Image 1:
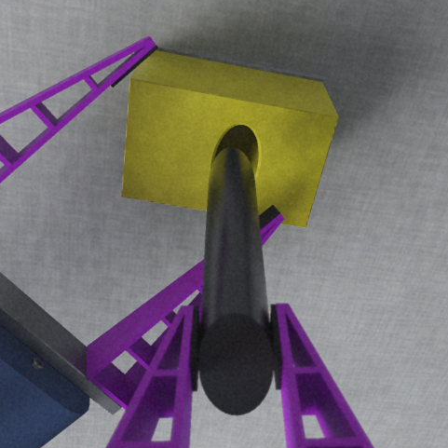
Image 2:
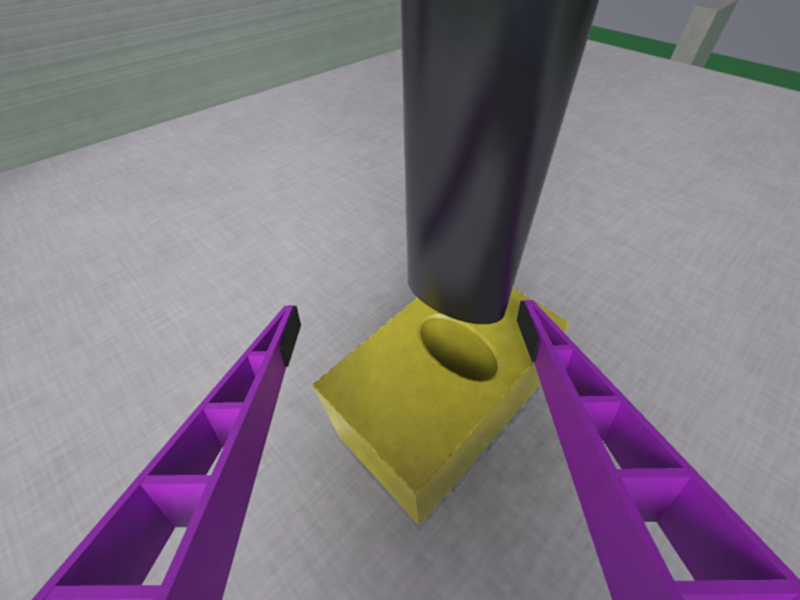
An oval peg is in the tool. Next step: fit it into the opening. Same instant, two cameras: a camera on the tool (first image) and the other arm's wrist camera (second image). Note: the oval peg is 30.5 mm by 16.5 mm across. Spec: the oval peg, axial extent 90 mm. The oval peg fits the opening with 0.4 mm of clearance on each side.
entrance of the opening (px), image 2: (457, 346)
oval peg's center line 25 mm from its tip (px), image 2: (462, 226)
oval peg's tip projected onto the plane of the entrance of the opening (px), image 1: (232, 159)
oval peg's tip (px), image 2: (454, 293)

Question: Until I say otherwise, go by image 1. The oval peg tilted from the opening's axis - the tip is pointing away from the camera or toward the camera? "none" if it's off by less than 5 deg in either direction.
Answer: none

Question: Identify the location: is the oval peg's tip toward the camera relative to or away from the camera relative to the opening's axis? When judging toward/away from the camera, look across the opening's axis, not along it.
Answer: toward

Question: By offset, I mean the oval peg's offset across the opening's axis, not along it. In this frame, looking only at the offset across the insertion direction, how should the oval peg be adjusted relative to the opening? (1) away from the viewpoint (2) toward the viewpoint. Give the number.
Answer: 1
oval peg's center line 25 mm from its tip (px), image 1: (232, 224)
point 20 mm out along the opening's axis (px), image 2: (461, 311)

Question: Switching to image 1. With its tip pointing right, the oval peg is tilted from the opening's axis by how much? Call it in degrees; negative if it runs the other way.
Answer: -1.4
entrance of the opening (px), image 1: (235, 164)
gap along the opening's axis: 28 mm

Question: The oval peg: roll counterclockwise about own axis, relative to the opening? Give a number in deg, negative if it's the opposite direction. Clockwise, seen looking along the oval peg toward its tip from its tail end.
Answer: 11.6

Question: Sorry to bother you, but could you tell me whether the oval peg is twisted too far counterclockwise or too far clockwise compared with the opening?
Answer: Counterclockwise
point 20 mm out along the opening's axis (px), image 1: (235, 185)
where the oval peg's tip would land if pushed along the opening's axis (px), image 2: (450, 345)
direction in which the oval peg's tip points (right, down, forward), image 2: [0.03, 0.62, 0.78]
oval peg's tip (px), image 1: (231, 189)

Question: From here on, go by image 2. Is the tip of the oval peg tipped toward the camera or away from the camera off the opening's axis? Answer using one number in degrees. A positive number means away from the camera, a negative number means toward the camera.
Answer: -0.8
